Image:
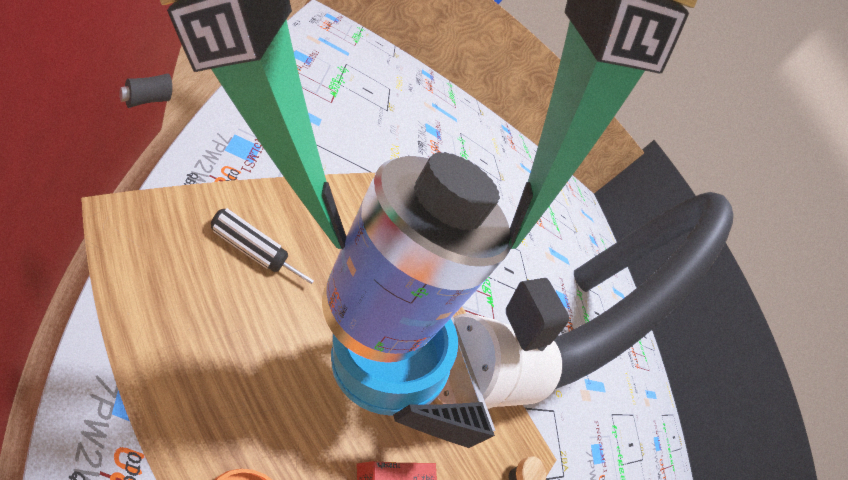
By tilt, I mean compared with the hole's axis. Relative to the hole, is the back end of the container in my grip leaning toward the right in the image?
Yes
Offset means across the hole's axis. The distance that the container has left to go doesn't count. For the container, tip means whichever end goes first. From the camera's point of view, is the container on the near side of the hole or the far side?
The near side.
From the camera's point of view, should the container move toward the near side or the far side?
Toward the far side.
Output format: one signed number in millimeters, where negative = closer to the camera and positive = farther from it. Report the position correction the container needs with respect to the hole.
8.6
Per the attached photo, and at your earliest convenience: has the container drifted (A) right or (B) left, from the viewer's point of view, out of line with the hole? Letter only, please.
B
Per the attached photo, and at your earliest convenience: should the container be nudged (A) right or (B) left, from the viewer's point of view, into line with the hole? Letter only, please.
A
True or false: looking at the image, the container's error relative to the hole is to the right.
False
